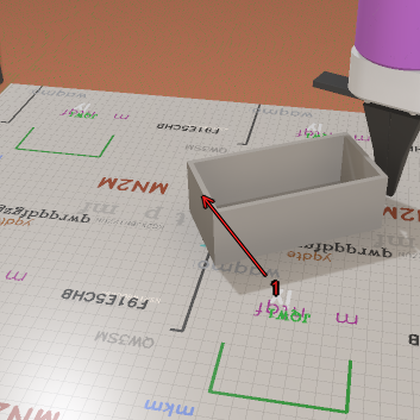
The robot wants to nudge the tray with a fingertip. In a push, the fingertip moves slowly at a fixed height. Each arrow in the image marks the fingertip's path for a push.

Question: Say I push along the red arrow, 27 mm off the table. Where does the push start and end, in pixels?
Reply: From (265, 275) to (203, 196)

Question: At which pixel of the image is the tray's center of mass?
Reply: (284, 200)

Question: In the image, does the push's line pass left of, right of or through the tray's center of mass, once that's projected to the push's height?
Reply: Left of it

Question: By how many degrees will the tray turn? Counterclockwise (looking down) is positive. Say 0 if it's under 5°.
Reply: -33
